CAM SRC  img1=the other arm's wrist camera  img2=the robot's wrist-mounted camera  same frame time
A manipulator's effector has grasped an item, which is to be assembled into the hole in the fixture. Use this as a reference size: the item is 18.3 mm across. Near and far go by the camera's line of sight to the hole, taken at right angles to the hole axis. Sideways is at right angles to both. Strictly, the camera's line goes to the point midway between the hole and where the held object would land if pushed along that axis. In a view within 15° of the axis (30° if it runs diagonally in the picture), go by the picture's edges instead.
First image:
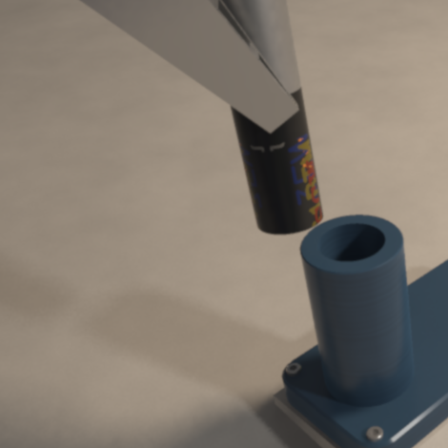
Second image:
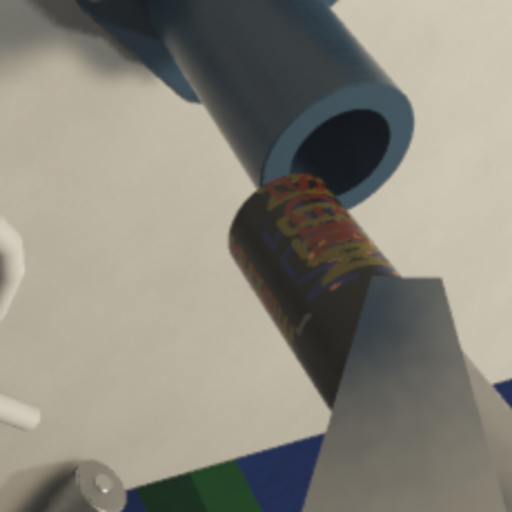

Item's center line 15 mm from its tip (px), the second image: (324, 282)
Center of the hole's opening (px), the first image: (351, 241)
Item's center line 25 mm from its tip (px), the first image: (273, 134)
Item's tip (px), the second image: (281, 222)

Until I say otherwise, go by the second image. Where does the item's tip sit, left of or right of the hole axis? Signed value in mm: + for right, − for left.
-14.2

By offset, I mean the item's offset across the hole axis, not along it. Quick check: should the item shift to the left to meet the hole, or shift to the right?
It should shift to the right.
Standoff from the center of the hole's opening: 9.7 mm

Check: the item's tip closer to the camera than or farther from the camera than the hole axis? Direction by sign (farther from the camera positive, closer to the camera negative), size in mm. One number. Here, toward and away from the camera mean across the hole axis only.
-7.4

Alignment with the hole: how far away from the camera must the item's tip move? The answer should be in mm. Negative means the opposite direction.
7.4
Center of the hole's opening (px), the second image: (341, 155)

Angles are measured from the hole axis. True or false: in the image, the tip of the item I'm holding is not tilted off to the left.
False
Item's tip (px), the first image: (290, 221)

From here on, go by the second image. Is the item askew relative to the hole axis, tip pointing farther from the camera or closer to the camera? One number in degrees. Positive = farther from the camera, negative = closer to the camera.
7

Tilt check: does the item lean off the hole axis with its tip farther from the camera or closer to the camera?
Farther
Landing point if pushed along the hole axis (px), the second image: (255, 182)
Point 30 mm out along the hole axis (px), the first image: (339, 148)
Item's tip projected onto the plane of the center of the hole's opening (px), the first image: (296, 249)

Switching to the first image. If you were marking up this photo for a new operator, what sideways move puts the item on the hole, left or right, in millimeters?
Right, 15.9 mm

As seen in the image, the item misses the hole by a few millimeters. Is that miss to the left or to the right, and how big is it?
To the left, 15.9 mm
